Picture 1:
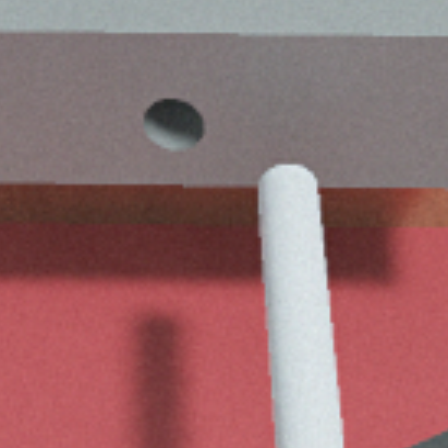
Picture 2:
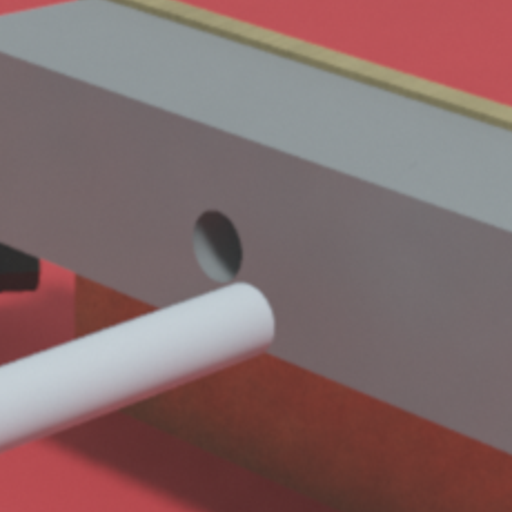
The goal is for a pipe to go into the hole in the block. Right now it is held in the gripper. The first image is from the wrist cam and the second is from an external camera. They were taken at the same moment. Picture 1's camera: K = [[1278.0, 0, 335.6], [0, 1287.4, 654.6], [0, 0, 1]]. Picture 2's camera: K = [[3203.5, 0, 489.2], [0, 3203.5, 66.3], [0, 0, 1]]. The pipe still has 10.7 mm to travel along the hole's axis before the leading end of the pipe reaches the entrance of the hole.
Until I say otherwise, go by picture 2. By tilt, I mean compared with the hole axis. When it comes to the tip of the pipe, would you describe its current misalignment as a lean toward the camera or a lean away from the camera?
Away

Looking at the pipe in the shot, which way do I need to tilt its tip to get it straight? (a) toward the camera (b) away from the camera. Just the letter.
a

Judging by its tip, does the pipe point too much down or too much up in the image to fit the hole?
up

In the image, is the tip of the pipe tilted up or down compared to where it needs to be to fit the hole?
up

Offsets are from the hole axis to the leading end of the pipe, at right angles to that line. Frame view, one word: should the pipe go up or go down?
up

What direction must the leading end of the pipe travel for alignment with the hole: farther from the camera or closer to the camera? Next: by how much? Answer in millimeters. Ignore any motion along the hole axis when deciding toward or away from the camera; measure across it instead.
14 mm farther
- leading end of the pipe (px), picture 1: (287, 188)
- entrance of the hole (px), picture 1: (174, 124)
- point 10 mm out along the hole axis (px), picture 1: (168, 172)
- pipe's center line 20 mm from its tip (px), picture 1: (296, 291)
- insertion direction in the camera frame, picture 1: [0.01, -0.88, 0.47]
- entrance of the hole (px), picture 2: (217, 246)
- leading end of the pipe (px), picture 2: (246, 319)
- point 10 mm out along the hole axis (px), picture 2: (155, 263)
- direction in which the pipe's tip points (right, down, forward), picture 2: [0.62, -0.19, 0.76]
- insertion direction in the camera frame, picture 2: [0.69, -0.17, 0.70]
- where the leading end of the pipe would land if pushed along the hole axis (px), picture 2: (312, 299)
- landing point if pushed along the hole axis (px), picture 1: (289, 137)

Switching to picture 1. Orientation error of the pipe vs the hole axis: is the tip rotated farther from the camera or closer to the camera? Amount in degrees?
1° farther
